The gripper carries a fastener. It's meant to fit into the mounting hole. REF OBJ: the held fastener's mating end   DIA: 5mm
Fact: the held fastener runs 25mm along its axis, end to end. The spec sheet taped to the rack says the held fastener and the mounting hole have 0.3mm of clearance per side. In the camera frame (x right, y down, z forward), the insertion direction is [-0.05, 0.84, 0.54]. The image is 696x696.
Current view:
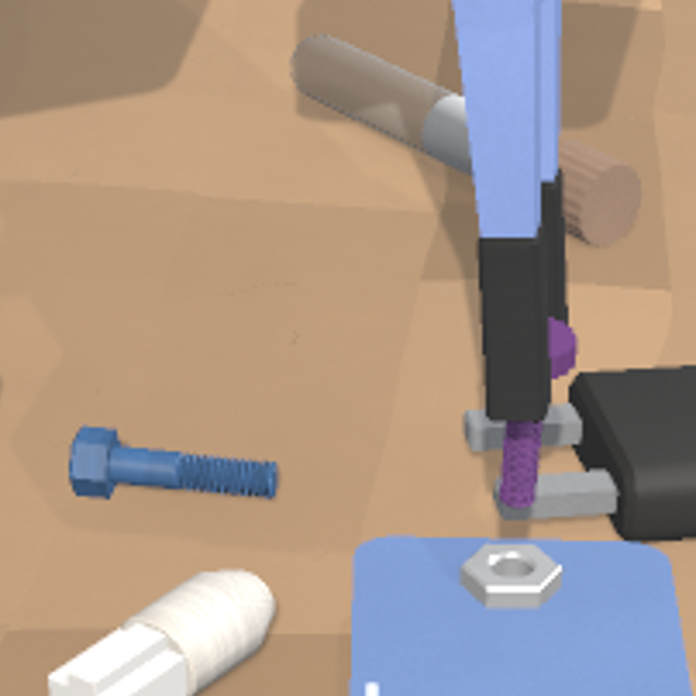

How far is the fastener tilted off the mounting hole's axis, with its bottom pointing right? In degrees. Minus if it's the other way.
-2
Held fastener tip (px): (517, 499)
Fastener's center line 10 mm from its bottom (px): (522, 435)
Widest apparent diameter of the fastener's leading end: 36 px
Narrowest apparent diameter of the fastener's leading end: 19 px
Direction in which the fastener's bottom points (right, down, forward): [-0.07, 0.81, 0.58]
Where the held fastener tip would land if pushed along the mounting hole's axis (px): (513, 562)
